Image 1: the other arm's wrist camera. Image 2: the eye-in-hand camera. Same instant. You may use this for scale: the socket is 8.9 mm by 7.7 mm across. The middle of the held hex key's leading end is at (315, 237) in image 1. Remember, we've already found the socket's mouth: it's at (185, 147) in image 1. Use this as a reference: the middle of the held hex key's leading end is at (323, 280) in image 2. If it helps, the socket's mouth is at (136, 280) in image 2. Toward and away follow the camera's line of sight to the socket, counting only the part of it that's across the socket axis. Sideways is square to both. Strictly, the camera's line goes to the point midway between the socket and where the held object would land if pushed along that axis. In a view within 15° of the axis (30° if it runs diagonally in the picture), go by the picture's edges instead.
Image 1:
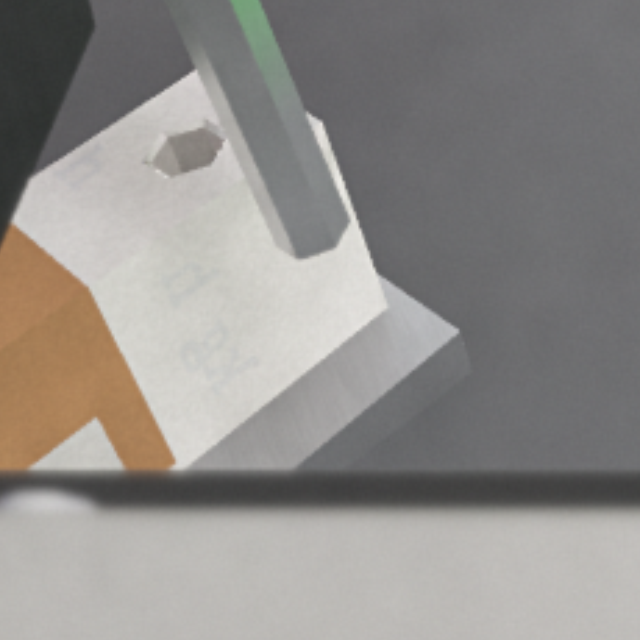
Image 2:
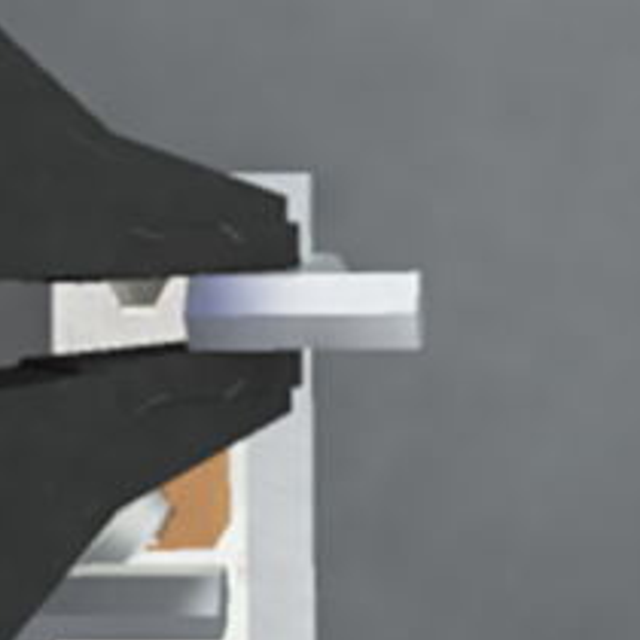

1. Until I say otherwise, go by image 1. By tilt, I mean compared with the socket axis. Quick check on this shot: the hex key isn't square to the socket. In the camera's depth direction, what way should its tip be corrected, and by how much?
Away from the camera, 4.7°
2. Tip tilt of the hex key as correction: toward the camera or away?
As correction, the tip should be tilted 4.7° away from the camera.
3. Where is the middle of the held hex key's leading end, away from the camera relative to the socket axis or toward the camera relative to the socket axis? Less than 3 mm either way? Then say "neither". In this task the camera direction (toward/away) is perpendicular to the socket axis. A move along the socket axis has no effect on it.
Toward
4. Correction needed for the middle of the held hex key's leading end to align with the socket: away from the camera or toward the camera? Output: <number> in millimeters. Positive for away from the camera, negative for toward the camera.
24
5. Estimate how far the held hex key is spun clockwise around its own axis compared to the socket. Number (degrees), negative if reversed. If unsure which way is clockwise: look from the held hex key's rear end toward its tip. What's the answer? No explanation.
-0.6
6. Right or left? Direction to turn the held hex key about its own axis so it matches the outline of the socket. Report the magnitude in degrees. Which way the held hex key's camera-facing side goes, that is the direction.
Left, 0.6°
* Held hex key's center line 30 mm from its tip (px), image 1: (216, 9)
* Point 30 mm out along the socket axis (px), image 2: (80, 295)
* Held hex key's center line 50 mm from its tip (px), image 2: (240, 309)
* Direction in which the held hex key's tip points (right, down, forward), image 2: [0.10, -0.01, 0.99]
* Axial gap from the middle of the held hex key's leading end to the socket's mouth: 0 mm
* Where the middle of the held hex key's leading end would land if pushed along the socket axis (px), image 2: (323, 279)
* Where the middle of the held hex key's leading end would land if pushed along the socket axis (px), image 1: (316, 240)
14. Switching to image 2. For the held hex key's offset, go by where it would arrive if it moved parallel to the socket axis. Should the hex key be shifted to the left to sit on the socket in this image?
Yes
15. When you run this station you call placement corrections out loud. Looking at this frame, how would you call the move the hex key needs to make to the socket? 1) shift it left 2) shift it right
1
